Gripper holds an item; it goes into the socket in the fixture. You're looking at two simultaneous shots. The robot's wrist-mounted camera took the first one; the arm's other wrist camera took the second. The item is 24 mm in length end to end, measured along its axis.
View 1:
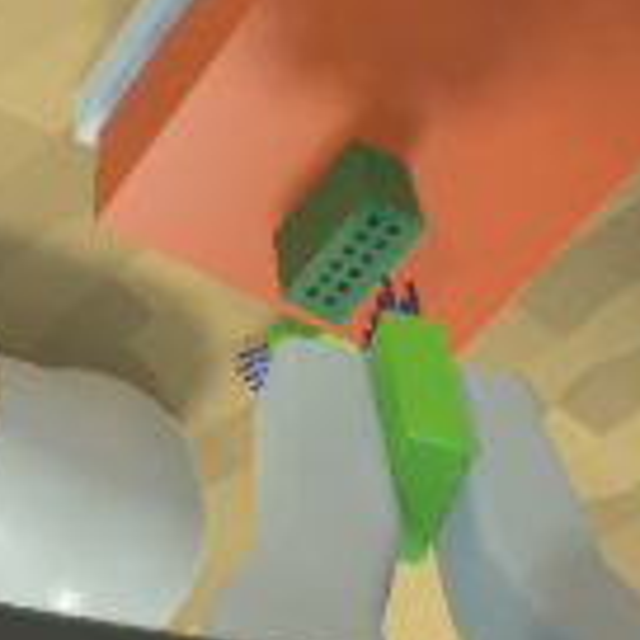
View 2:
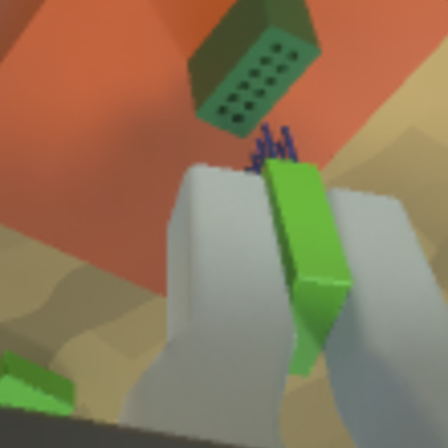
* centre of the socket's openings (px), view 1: [352, 263]
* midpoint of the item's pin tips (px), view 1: [382, 326]
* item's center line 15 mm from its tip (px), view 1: [400, 429]
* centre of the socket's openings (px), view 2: [257, 84]
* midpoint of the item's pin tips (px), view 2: [260, 163]
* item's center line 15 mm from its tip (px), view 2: [286, 260]
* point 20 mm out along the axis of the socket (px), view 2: [282, 194]
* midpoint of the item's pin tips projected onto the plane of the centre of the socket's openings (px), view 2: [246, 96]
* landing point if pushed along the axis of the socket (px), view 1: [364, 249]
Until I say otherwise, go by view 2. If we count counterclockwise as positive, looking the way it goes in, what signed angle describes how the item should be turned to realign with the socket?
-19°
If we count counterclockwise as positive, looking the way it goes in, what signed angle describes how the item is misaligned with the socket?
19°
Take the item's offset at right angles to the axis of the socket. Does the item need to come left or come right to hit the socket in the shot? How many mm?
Right, 2 mm
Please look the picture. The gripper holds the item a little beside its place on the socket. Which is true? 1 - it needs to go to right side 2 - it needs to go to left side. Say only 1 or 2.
1
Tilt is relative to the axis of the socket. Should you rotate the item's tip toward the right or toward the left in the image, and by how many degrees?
Toward the right, 2°
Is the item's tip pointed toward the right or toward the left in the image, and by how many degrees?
Toward the left, 2°
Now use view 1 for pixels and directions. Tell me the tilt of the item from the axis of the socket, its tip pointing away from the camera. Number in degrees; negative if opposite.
3
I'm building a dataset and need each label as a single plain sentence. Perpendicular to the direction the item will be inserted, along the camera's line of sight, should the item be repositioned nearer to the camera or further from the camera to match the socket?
It should be repositioned further from the camera.
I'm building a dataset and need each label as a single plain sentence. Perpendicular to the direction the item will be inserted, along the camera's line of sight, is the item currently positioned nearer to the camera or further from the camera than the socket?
It is positioned nearer to the camera.
